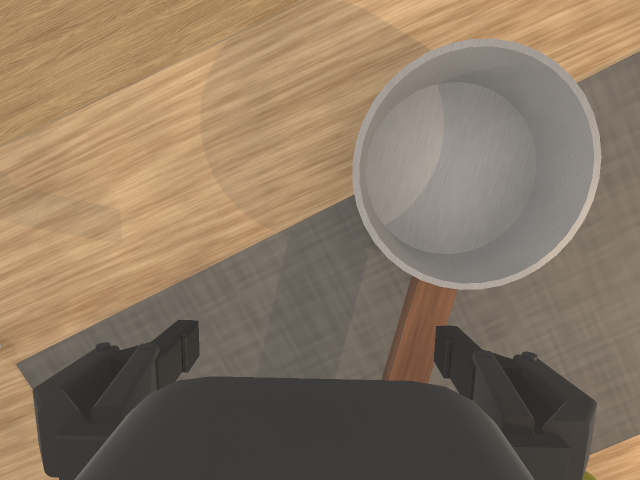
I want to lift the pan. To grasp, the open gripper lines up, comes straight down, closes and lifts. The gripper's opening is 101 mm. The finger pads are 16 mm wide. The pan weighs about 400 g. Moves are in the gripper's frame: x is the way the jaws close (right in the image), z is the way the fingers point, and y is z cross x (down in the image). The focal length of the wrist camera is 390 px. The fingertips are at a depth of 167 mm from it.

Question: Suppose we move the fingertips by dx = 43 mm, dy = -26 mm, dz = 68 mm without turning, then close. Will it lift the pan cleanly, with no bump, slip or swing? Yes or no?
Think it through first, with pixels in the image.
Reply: Open fingertips: (307, 250) and (478, 254)
Their height above the table: 18 mm
Way in: a finger hits the pan at (497, 278).
Answer: No

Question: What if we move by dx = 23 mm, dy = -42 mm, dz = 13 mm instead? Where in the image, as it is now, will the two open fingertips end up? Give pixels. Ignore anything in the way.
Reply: (257, 237) and (485, 241)

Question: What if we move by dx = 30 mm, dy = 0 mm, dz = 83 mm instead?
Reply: (287, 284) and (445, 288)

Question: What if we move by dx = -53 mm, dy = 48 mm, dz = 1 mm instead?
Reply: (88, 433) and (309, 438)

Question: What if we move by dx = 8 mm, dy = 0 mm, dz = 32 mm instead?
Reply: (234, 312) and (432, 316)

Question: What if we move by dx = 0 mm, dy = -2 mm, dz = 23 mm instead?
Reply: (214, 314) and (421, 319)

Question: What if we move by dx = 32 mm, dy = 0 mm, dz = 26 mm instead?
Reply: (281, 317) and (485, 321)

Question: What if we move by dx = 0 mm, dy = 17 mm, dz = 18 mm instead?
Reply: (212, 355) and (421, 360)

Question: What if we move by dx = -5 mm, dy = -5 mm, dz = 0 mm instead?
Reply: (187, 327) and (423, 332)
